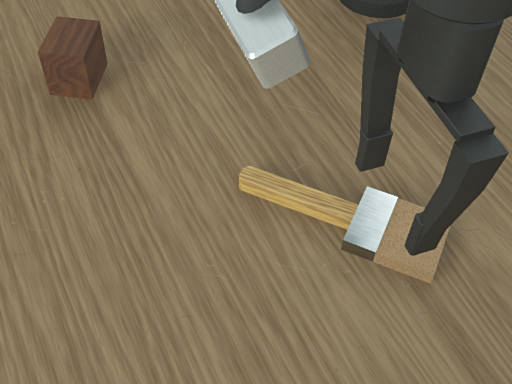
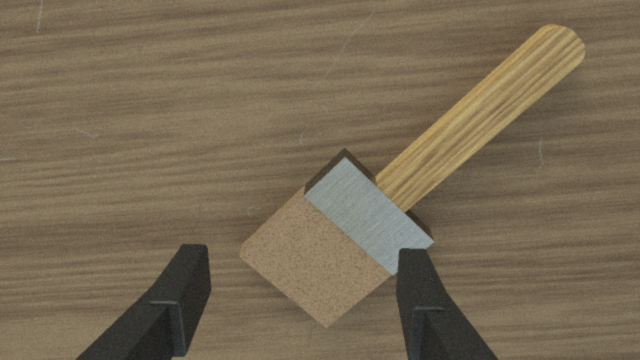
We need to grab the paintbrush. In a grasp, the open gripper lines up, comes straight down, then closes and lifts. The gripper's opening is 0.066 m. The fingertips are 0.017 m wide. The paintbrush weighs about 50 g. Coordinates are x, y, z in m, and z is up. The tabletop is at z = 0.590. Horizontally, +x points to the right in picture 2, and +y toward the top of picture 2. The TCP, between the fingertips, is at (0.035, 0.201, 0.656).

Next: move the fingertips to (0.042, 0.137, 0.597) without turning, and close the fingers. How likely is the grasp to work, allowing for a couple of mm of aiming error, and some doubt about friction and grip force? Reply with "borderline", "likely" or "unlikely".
unlikely

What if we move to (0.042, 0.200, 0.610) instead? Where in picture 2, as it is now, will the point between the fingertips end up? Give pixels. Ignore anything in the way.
(325, 215)
